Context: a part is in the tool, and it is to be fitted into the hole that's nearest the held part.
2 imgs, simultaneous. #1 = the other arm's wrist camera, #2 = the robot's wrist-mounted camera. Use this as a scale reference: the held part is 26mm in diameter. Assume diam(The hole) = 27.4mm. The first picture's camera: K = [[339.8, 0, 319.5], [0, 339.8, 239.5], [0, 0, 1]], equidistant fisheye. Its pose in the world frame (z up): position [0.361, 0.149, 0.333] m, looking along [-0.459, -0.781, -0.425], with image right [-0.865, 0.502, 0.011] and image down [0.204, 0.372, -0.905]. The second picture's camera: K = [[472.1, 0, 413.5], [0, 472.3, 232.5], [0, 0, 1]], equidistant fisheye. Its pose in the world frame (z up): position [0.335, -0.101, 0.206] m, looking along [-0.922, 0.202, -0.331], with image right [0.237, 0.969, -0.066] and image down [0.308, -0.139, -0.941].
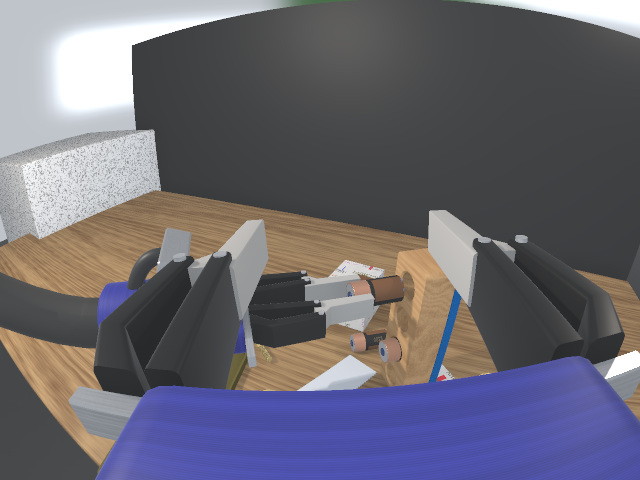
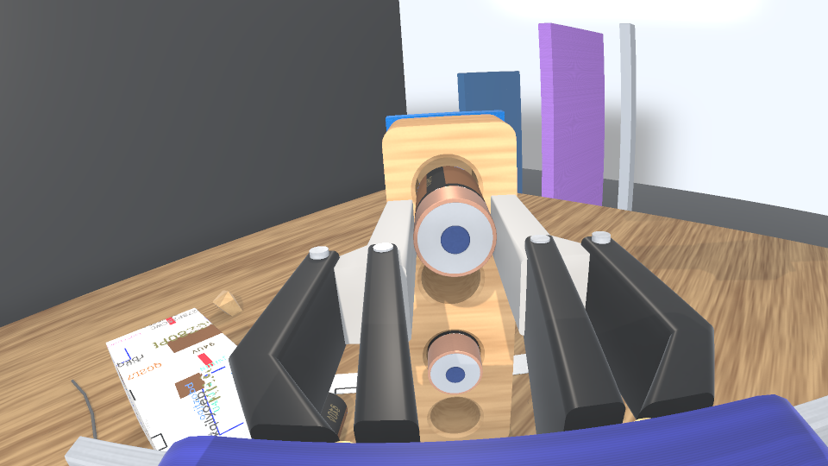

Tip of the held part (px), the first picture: (398, 288)
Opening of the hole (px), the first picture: (406, 286)
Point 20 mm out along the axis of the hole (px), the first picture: (388, 289)
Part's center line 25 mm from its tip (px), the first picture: (375, 292)
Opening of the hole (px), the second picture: (447, 189)
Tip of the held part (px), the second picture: (448, 196)
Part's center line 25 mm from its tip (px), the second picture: (451, 214)
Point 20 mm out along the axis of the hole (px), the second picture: (449, 202)
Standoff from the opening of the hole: 9.2 mm
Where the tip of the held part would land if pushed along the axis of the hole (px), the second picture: (447, 191)
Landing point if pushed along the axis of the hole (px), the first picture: (406, 286)
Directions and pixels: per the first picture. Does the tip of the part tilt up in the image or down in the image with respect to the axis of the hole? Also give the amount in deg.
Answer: 0°
